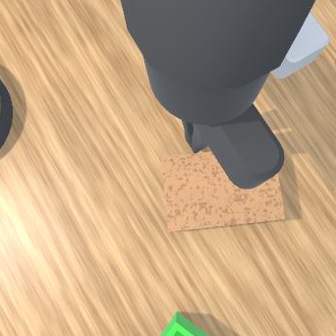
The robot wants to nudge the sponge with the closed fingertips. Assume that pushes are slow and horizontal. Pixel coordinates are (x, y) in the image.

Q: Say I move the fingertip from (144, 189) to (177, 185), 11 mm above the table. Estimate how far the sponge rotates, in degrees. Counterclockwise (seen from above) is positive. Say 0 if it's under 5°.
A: 0
